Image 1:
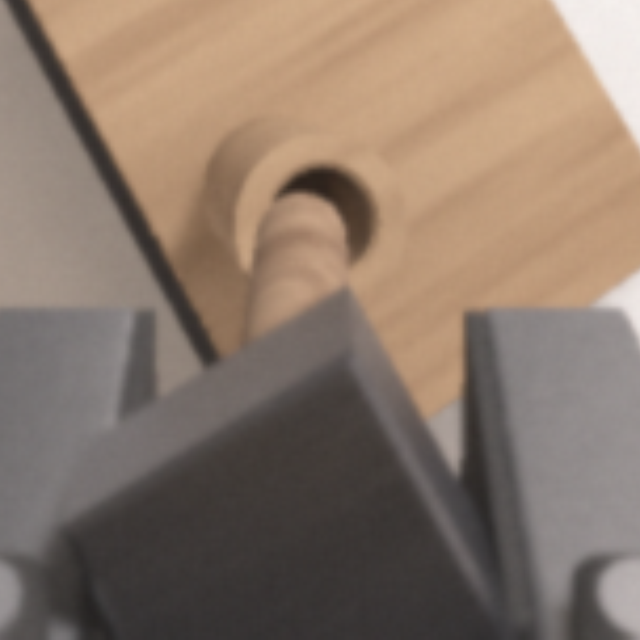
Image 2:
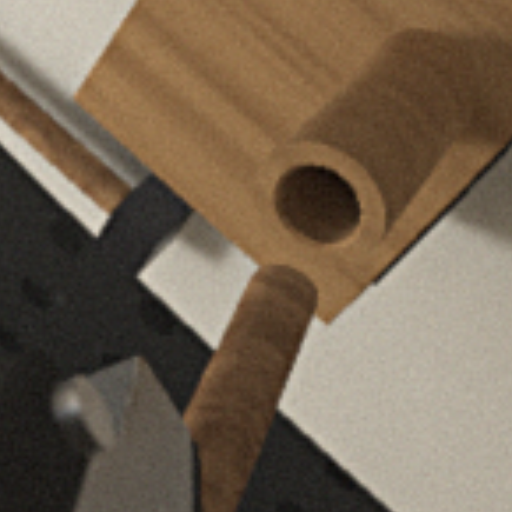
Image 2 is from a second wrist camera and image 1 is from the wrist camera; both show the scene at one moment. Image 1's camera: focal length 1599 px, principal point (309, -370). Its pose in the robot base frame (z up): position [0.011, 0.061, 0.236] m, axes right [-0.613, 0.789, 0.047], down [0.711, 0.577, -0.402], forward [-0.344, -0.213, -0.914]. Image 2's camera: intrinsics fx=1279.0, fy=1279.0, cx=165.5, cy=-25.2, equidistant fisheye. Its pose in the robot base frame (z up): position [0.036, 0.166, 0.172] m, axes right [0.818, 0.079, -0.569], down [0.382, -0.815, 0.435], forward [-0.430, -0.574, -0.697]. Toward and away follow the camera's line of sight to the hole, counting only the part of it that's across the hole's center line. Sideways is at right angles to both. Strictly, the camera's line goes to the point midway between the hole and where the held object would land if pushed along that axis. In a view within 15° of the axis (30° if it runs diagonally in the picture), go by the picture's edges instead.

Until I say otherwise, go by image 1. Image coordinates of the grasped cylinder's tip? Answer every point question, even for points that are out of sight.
(300, 239)
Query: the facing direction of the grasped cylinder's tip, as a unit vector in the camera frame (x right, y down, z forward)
[0.00, 0.12, 0.99]
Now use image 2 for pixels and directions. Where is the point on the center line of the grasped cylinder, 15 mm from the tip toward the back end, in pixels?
(245, 379)
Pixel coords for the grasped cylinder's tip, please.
(284, 290)
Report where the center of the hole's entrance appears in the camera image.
(318, 207)
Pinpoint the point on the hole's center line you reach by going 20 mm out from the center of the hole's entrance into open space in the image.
(241, 293)
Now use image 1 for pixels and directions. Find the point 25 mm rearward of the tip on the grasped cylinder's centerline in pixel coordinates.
(298, 326)
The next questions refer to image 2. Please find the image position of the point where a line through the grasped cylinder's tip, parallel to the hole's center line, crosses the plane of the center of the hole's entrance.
(329, 235)
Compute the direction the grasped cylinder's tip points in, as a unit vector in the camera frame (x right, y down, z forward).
[0.33, -0.40, 0.86]
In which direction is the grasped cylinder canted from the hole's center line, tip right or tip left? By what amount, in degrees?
11 degrees left
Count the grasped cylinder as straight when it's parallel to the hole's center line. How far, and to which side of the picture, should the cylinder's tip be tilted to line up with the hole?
11° to the right
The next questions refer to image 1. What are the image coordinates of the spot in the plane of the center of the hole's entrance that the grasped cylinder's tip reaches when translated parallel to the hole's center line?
(281, 223)
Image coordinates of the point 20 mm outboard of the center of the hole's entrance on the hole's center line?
(358, 250)
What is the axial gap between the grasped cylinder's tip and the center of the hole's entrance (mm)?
12.8
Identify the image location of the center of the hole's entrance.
(321, 223)
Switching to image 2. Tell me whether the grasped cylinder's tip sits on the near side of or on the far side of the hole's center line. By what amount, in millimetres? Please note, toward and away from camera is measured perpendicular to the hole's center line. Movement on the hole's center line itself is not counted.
2.2 mm to the far side
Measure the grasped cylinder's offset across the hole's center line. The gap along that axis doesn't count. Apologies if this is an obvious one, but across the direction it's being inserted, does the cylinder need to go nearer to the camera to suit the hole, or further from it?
nearer
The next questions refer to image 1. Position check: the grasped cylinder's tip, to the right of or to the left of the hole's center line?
Left
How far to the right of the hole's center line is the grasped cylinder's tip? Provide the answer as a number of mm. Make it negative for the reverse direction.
-3.9
